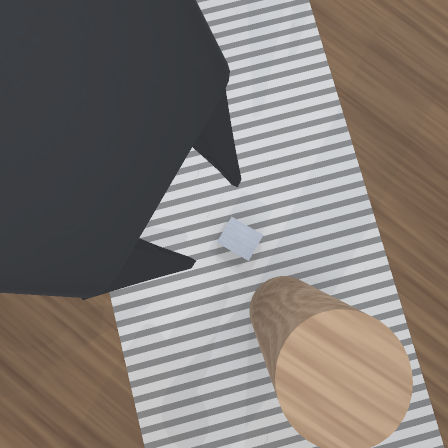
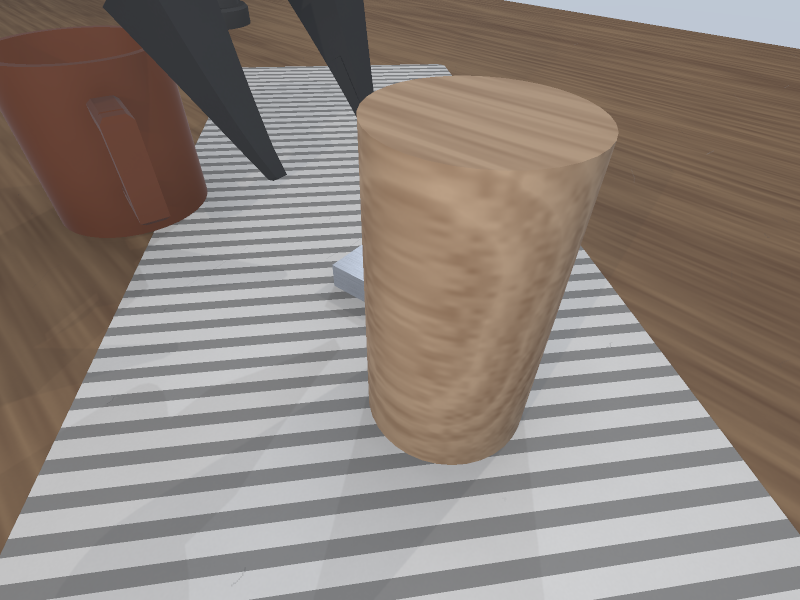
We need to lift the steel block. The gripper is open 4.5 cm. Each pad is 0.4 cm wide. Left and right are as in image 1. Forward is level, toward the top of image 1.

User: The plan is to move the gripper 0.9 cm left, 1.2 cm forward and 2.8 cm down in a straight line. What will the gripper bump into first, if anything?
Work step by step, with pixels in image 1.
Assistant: Path of the gripper's tip: (214, 222) to (203, 207)
Height above the table: 5.4 cm to 2.5 cm
Nothing is in the way.
Answer: Nothing
